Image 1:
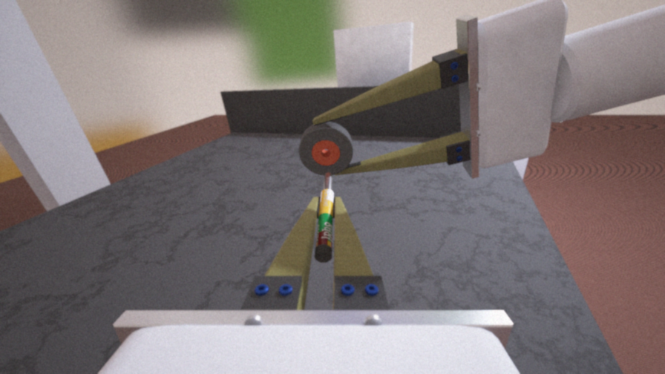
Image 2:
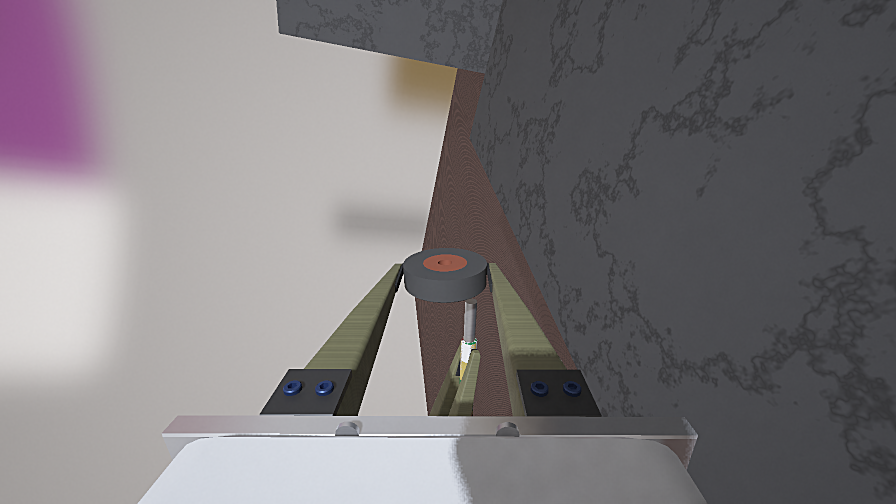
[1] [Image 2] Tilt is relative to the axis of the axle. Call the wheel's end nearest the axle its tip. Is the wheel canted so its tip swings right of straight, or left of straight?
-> Right
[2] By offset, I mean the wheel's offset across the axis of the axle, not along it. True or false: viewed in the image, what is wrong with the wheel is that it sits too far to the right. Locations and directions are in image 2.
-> False
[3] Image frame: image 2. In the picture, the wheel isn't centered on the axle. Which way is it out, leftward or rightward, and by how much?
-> Leftward, 13.7 mm
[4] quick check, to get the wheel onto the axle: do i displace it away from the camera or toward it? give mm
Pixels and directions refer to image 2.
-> away from the camera, 2.5 mm
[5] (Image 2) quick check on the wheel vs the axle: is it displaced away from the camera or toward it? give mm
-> toward the camera, 2.5 mm
